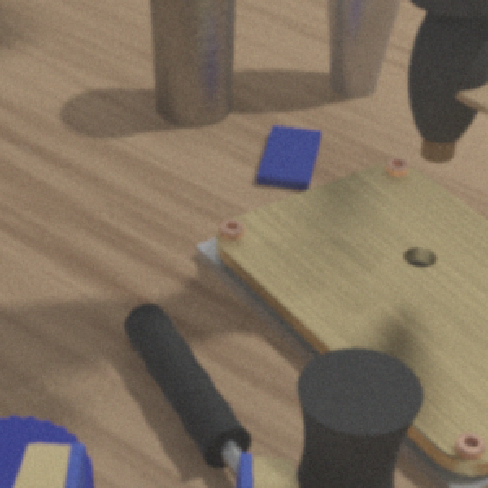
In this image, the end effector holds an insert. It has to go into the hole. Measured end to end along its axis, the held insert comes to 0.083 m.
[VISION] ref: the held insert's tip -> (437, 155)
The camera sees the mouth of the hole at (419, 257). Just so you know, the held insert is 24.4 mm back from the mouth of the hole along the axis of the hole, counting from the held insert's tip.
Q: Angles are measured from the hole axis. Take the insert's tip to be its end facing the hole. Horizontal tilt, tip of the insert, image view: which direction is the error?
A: Right

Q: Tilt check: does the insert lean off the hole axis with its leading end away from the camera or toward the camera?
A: toward

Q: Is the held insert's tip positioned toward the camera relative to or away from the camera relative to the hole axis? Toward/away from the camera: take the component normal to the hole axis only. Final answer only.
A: away

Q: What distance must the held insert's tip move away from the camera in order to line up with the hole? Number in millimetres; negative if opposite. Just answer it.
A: -6

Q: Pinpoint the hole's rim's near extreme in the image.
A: (417, 267)

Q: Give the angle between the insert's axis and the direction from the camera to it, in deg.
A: 64°

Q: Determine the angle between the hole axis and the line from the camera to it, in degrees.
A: 55°

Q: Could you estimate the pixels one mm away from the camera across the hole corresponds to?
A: 2.4

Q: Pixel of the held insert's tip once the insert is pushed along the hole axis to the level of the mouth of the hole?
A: (419, 244)

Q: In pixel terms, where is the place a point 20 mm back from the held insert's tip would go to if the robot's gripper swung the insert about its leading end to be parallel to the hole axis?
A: (454, 71)

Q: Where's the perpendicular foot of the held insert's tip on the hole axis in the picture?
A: (437, 168)
